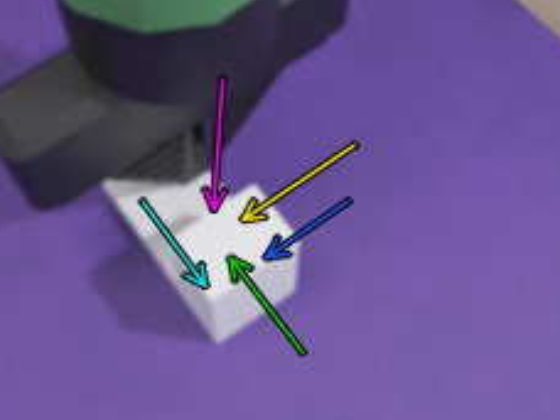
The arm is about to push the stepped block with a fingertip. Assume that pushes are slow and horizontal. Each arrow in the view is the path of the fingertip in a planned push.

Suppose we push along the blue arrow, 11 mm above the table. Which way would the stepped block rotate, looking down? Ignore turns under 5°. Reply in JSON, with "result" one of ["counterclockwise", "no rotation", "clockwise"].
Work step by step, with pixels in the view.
The push goes from (348, 201) to (266, 257).
In the view, it goes mostly left.
The center of mass is at (217, 249). Projected to the push's height, it's at (218, 257).
The push's line passes below the center of mass.
Pushing left, below the center of mass, turns it clockwise.
Answer: {"result": "clockwise"}
